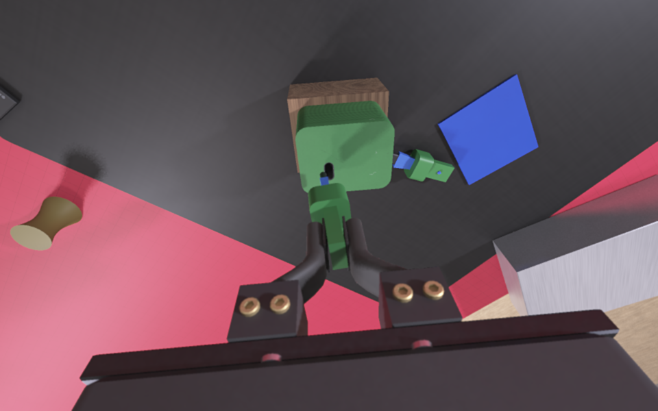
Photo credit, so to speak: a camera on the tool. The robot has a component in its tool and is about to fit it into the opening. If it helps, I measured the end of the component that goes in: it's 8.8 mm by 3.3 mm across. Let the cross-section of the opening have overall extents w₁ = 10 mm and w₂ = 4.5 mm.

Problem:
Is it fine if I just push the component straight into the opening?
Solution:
Not yet. Tilt the component's tail end 3° to the left, pivoting on its tip. Turn it 4° clockwise, as seen from its tail end. Move the component 3.1 mm to the right. Then guide it straight in.

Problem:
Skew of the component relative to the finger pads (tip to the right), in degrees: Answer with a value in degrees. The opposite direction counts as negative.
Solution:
-4

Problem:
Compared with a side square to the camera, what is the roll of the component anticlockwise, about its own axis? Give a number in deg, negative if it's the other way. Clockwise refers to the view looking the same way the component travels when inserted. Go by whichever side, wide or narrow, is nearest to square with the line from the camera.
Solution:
-1

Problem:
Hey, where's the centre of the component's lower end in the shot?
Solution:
[323, 178]

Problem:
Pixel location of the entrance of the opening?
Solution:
[329, 171]

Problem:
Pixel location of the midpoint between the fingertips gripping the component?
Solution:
[334, 230]

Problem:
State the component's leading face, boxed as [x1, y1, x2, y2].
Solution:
[319, 171, 327, 185]

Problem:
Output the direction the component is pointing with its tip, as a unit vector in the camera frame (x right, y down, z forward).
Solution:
[-0.11, -0.58, 0.80]

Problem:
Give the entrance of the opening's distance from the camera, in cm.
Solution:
15.1 cm

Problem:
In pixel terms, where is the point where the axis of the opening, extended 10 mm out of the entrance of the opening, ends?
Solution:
[330, 181]

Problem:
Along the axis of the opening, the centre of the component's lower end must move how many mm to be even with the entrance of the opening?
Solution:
7.3 mm

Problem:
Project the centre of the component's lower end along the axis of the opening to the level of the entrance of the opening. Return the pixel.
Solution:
[323, 171]
